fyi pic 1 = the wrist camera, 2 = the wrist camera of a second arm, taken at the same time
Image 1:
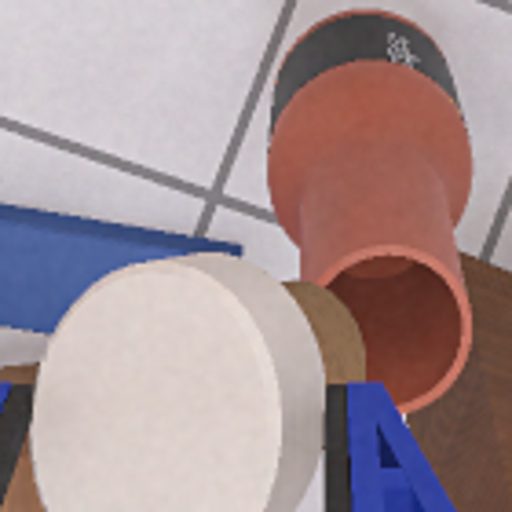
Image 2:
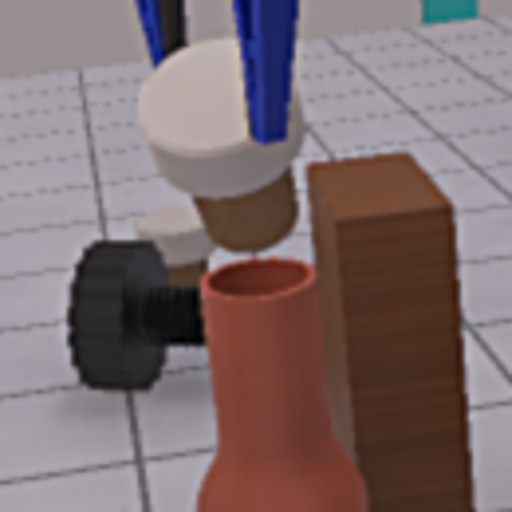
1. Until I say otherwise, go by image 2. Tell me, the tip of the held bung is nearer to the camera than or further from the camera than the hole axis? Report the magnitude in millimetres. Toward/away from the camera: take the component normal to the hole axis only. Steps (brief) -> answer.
Image 2: tip at (251, 215), hole at (258, 277)
Image 1: tip at (295, 365), hole at (385, 331)
Let g be the gap along the axis, d the offset away from image 2's camera, and s the offset to the right in image 2
s ≈ 0.0 mm
In image 2 it looks 12.2 mm out along the axis: 0.94 g + 0.35 d = 12.2
In image 1 it looks -11.7 mm across the axis (right is positive): 0.83 d - 0.56 s = -11.7
Solving: g = 18.2 mm, d = -14.1 mm
Answer: 14.1 mm nearer
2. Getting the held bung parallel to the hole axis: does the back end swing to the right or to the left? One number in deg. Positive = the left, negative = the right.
-7
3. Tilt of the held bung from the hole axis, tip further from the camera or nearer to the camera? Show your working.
If it were straight, the held bung would be seen about 72° from end-on
It's seen about 40° from end-on
Its back end leans 72 - 40 = 32° nearer to the camera, so its tip points further from the camera
Answer: Further
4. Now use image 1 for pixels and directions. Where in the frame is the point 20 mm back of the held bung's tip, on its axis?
(220, 394)
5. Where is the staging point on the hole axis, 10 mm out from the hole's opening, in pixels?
(390, 373)
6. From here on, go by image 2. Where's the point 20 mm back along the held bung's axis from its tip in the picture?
(232, 149)
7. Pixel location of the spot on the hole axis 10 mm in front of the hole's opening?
(253, 232)
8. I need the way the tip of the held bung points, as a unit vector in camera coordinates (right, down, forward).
[0.20, 0.69, 0.70]
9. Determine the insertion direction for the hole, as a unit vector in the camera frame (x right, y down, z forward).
[0.10, 0.97, 0.22]
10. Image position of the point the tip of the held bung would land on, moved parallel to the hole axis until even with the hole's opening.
(260, 302)
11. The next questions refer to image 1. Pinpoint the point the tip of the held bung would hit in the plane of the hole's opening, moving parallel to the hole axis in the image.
(298, 288)
